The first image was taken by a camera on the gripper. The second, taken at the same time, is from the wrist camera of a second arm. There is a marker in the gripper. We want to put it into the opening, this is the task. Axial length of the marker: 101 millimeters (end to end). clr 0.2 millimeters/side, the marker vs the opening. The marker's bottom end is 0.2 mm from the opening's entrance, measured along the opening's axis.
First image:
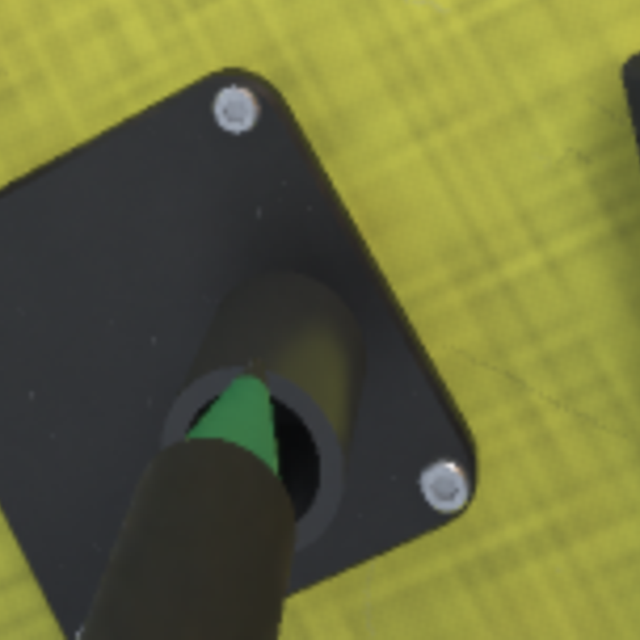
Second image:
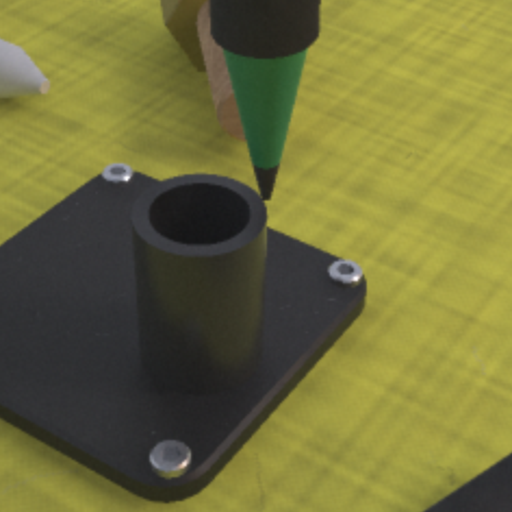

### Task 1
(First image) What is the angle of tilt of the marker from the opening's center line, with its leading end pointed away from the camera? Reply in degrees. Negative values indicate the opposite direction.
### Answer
-2
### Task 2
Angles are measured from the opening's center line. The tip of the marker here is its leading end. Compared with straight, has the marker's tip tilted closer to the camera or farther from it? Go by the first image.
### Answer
Closer to the camera.
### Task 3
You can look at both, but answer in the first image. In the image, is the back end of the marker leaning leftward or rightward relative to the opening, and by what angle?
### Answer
Rightward, 2°
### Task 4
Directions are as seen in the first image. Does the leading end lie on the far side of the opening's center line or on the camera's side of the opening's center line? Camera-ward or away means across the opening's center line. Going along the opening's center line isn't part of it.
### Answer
camera's side
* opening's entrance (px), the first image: (251, 461)
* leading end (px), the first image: (258, 364)
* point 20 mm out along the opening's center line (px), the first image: (220, 555)
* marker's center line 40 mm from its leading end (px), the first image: (200, 570)
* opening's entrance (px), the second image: (199, 213)
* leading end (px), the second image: (266, 197)
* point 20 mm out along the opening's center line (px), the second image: (198, 108)
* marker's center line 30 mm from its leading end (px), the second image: (265, 41)
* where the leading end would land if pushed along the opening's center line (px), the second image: (266, 198)
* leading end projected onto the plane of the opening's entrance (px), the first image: (258, 363)
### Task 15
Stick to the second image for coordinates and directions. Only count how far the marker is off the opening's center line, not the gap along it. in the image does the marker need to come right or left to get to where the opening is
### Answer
left
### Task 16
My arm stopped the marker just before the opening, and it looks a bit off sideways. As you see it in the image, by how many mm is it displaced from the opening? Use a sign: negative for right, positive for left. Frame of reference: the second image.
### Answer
-10.9 mm
